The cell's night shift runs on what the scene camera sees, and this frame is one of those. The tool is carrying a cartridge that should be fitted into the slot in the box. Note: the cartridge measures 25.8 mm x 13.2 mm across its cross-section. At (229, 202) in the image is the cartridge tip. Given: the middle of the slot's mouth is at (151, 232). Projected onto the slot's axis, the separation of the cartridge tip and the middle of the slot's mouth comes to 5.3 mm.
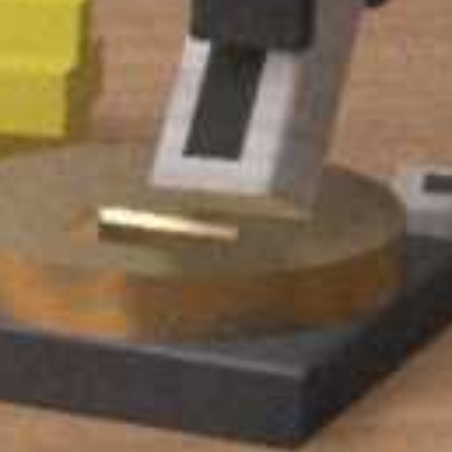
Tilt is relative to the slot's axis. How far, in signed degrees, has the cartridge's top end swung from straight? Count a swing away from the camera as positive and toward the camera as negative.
+27°
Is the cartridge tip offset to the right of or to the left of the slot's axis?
Right
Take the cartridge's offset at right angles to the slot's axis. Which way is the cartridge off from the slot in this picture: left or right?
right
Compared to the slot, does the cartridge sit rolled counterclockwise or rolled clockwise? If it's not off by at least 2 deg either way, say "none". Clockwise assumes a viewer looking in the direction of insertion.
Clockwise
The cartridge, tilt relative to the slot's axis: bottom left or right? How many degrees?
Left, 13 deg
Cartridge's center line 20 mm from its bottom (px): (259, 82)
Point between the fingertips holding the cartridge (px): (291, 20)
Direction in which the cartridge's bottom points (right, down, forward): [-0.24, 0.96, -0.11]
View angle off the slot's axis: 73 deg
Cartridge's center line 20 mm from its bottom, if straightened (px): (232, 80)
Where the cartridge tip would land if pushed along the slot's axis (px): (228, 234)
